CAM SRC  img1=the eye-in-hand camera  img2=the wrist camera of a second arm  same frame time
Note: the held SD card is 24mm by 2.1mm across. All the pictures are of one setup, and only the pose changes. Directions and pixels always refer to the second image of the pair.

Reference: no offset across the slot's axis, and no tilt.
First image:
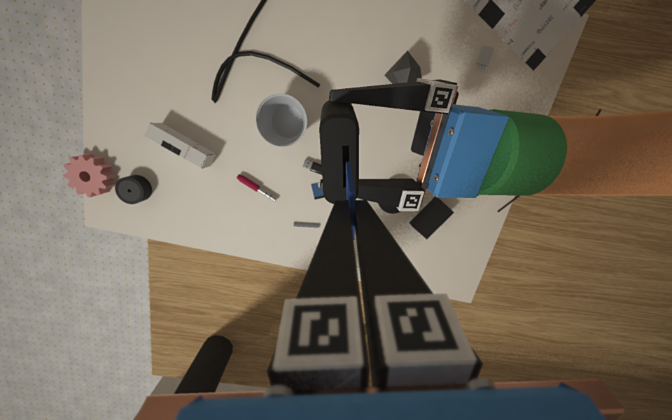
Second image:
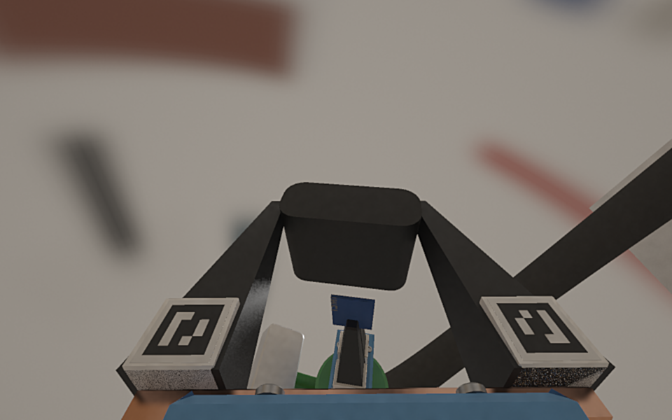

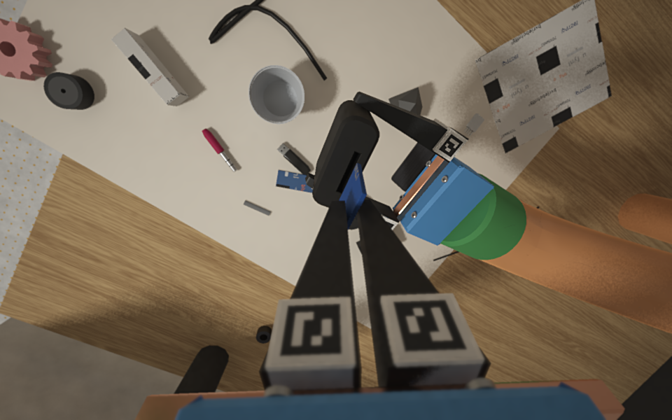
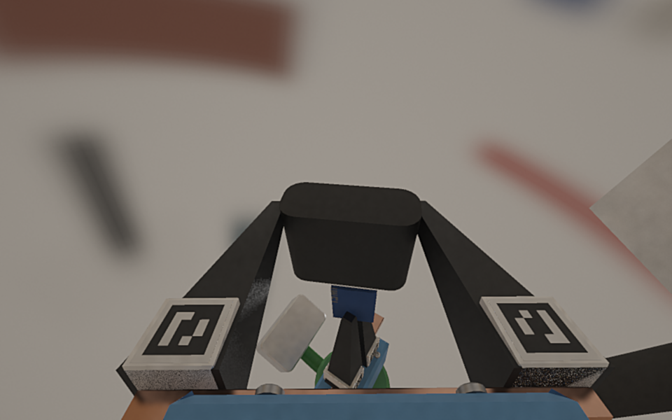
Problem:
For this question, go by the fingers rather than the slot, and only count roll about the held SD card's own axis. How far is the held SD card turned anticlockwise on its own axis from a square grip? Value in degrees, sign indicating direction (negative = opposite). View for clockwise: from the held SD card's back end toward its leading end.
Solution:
-24

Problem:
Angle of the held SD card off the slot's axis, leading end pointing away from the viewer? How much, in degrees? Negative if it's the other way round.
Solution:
0

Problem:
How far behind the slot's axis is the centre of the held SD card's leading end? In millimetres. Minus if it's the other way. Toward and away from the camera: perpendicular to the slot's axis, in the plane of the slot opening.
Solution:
-0.1

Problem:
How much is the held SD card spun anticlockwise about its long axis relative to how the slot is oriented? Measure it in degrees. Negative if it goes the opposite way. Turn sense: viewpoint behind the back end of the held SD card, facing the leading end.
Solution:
0

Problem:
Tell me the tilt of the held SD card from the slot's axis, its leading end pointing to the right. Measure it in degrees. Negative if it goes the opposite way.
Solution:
0

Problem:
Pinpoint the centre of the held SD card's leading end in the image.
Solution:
x=353, y=289

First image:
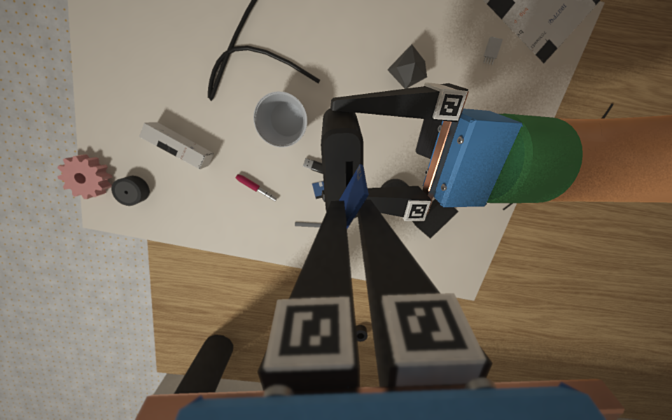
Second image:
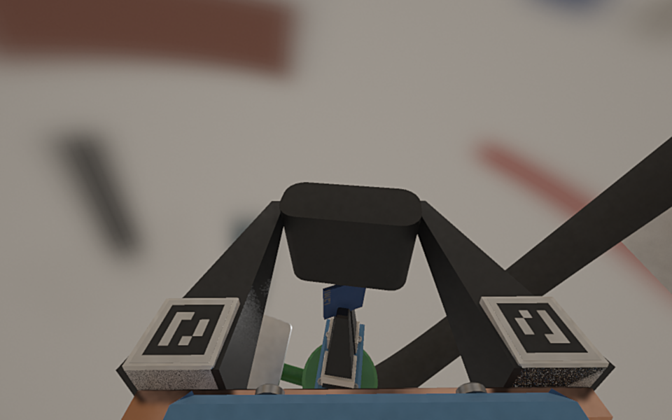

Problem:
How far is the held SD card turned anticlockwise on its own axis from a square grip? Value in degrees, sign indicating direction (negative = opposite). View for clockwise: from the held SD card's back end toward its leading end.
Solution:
-28

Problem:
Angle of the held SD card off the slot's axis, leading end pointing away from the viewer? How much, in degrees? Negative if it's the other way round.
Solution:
-2

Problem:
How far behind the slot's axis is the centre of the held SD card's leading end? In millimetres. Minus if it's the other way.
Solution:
0.5

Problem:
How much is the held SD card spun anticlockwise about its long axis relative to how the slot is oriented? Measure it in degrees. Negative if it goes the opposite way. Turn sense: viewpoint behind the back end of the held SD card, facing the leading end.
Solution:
-29

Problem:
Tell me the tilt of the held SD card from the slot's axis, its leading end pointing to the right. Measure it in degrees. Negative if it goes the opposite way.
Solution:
3

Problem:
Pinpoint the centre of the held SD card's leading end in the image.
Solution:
x=345, y=283

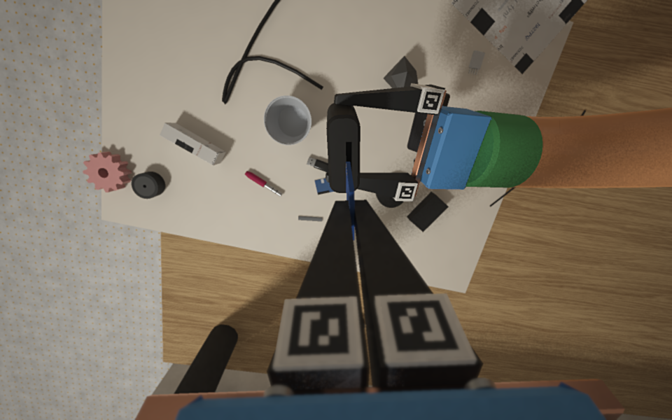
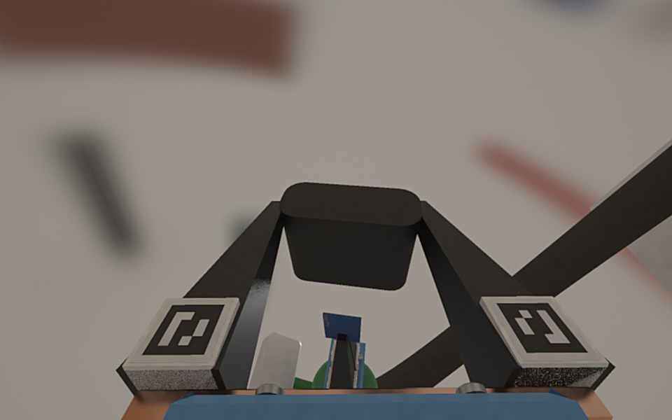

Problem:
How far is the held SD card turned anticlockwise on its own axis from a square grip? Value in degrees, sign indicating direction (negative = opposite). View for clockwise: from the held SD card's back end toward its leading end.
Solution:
0

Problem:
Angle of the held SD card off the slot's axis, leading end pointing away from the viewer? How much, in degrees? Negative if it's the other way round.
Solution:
0

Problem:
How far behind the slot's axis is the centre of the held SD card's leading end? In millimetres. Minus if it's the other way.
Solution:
4.0

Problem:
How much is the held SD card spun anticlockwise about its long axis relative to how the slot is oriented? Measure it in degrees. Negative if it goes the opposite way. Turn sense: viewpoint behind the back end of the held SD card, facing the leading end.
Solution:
0

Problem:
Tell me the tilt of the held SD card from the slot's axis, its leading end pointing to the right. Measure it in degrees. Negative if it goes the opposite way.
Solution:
0

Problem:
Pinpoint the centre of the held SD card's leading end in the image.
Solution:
x=341, y=316
